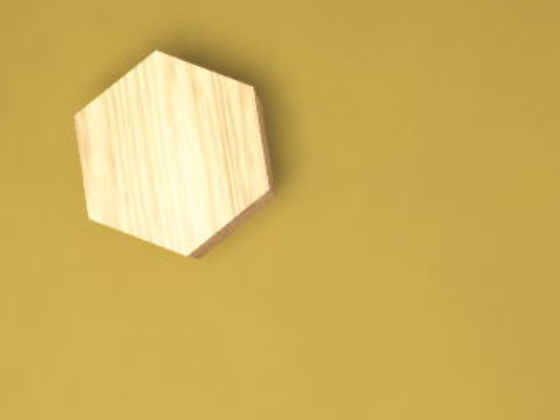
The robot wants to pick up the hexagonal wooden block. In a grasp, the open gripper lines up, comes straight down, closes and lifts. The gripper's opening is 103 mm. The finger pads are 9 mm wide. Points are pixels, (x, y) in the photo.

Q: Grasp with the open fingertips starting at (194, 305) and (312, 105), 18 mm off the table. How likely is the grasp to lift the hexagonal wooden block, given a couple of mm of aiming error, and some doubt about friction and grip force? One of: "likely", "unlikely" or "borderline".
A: unlikely
